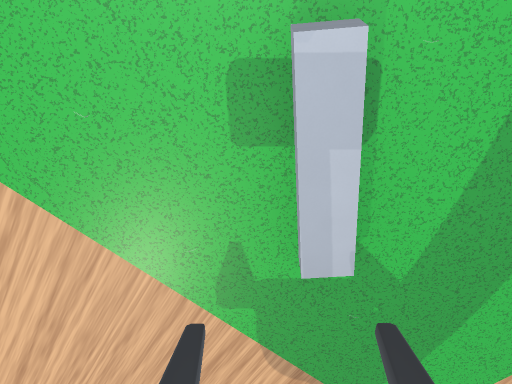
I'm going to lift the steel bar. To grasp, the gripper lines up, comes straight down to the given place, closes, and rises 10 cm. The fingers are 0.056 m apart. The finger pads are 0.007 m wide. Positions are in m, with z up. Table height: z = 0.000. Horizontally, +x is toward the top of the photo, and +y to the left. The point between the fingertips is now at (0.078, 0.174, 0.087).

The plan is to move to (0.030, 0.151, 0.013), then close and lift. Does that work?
No.

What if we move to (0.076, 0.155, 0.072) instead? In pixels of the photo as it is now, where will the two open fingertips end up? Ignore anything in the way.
(261, 300) and (415, 299)

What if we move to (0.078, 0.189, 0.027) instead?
(184, 221) and (308, 220)

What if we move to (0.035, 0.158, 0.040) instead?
(254, 310) and (371, 309)

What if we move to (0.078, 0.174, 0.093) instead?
(203, 343) and (380, 342)

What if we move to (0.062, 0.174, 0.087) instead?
(208, 360) and (368, 360)
